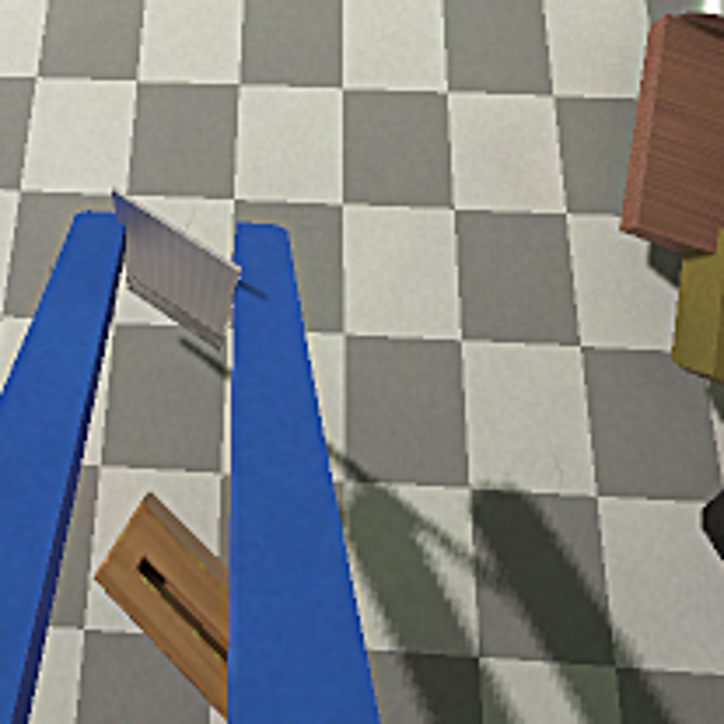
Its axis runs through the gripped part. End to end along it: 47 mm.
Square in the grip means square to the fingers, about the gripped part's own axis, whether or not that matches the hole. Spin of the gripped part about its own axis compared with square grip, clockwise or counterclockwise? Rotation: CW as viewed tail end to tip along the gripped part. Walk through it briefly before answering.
Across its tip, its midline runs from (129, 287) to (220, 348)
Square in the fingers, that would run from (120, 313) to (227, 321)
So it's rolled about 26° clockwise
Final answer: Clockwise
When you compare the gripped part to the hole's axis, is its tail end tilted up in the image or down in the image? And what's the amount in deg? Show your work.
Tip at (174, 317)
30 mm back along its center line: (174, 268)
If it were straight, that would be at (139, 322)
The difference has a component of 53.7 px up in the image
At about 11.45 px/mm, that's 53.7 / 11.45 = 4.7 mm
Its tail end leans asin(4.7 / 30) = 9° that way, so its tip points down in the image
Final answer: 9° up
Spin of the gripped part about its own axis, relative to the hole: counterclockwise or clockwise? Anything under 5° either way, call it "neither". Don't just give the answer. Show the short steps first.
Across its tip, its midline runs from (129, 287) to (220, 348)
Matched to the hole, that would run from (133, 280) to (216, 356)
So it's rolled about 8° counterclockwise
Final answer: Counterclockwise
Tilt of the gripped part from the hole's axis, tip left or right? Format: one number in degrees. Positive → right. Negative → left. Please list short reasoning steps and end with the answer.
Tip at (174, 317)
30 mm back along its center line: (174, 268)
If it were straight, that would be at (139, 322)
The difference has a component of 32.5 px right
At about 9.75 px/mm, that's 32.5 / 9.75 = 3.3 mm
Its tail end leans asin(3.3 / 30) = 6° that way, so its tip points left
Final answer: -6
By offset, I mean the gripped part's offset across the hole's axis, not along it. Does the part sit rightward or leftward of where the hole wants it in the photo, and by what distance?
Leftward, 2.8 mm
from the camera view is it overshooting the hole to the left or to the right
to the left
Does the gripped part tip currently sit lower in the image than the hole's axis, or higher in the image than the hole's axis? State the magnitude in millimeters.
28.2 mm higher
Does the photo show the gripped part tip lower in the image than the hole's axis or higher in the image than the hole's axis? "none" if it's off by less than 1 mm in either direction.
Higher
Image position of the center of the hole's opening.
(189, 615)
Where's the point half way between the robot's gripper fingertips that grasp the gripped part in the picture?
(180, 236)
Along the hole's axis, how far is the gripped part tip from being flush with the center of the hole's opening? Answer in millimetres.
Hard to tell when looking along the axis: about 0 to 8 mm. A side view would settle it.
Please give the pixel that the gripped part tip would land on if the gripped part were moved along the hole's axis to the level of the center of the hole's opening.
(174, 317)
